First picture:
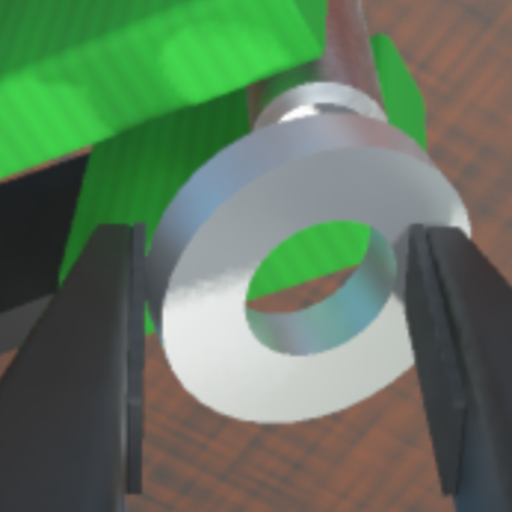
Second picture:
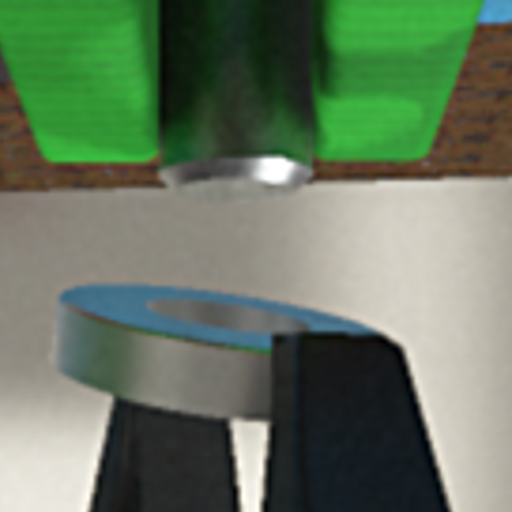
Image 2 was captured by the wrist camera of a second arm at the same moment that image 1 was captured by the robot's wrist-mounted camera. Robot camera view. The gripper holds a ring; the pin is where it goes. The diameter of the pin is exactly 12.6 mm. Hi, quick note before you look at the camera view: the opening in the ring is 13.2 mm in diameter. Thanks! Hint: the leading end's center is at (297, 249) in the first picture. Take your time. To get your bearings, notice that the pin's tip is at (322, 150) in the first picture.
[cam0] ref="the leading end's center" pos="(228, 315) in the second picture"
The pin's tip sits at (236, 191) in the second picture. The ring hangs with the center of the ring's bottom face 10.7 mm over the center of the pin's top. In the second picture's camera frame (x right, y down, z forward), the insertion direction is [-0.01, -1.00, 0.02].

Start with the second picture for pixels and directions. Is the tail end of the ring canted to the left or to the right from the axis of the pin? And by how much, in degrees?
9.0° left
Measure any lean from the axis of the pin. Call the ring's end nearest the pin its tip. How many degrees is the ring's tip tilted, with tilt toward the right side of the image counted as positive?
9.0°
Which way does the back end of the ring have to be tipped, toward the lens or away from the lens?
Toward the lens
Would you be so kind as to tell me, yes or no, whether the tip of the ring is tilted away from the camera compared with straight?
No
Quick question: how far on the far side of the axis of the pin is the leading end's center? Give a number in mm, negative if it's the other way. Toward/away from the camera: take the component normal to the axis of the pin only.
-3.8
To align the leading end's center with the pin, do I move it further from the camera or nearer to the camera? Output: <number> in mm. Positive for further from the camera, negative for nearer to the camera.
3.8
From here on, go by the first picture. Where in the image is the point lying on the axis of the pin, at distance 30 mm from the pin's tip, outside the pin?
(360, 389)
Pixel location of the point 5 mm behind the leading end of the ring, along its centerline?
(320, 286)
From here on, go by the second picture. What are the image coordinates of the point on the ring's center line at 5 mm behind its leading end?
(219, 377)
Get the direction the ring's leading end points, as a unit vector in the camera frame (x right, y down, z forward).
[0.14, -0.96, -0.23]
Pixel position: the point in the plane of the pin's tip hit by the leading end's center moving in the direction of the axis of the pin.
(226, 181)
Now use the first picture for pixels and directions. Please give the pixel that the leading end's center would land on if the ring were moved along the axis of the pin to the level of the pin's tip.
(288, 174)
